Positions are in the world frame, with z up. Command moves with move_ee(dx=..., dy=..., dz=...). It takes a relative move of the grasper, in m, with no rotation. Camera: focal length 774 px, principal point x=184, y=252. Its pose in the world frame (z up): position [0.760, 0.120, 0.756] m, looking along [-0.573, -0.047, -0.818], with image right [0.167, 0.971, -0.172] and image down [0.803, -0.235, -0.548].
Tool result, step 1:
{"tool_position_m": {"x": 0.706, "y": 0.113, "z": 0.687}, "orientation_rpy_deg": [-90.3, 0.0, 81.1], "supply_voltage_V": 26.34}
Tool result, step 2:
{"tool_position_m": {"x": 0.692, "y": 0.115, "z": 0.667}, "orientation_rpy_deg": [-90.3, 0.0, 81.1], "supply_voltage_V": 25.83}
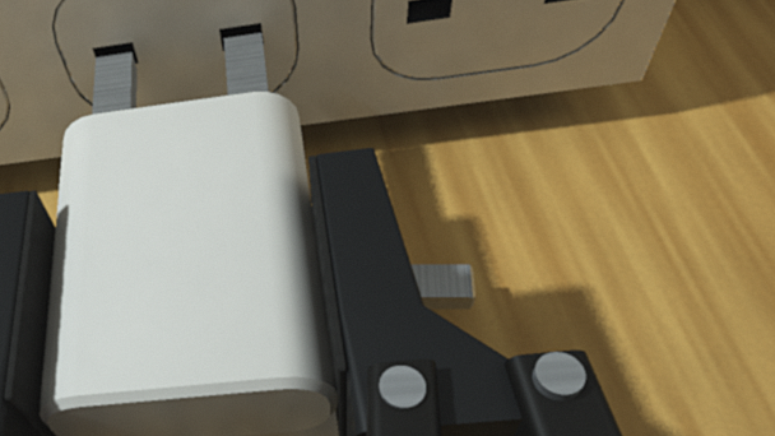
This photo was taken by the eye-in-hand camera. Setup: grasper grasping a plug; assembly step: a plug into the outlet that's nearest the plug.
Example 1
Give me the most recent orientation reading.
[-90.3, 0.0, 81.1]
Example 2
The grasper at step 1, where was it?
{"x": 0.706, "y": 0.113, "z": 0.687}
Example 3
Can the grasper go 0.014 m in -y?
move_ee(dx=0.000, dy=-0.014, dz=0.000)
